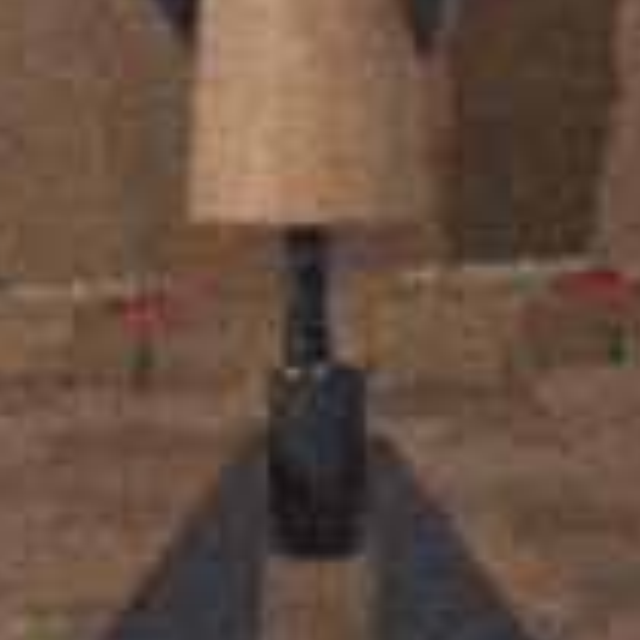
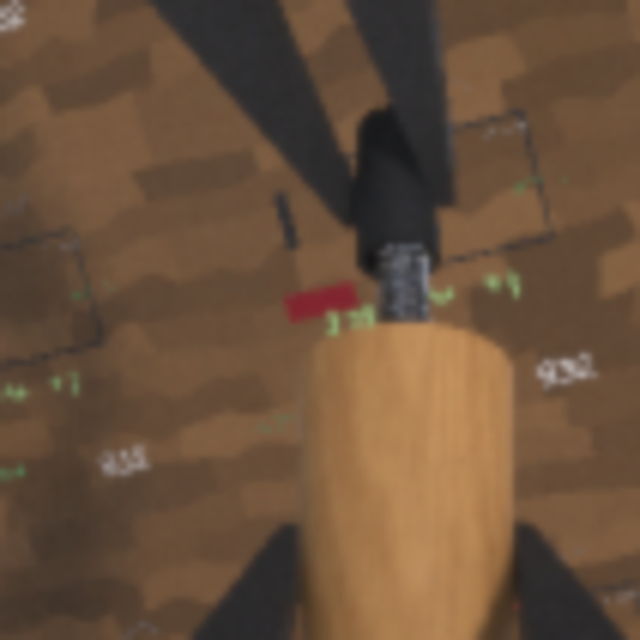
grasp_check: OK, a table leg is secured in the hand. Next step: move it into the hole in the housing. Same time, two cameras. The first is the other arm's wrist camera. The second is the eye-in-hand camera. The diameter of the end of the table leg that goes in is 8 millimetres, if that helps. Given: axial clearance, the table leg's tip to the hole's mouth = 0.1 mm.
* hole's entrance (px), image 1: (316, 369)
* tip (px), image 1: (307, 369)
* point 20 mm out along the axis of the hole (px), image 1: (316, 223)
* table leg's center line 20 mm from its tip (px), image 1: (307, 222)
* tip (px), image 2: (403, 256)
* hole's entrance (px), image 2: (397, 260)
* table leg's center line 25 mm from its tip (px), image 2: (404, 404)
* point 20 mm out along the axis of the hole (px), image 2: (398, 377)
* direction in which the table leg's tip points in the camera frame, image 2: [0.00, -0.85, 0.53]
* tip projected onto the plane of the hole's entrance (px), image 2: (403, 255)
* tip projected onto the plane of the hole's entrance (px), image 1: (307, 370)

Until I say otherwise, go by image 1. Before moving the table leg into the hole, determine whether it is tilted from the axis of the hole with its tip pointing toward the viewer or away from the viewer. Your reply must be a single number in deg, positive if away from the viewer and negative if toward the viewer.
0

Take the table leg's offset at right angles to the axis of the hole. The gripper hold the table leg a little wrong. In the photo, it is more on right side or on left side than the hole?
Left side

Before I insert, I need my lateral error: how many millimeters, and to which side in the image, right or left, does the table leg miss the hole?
1 mm, left
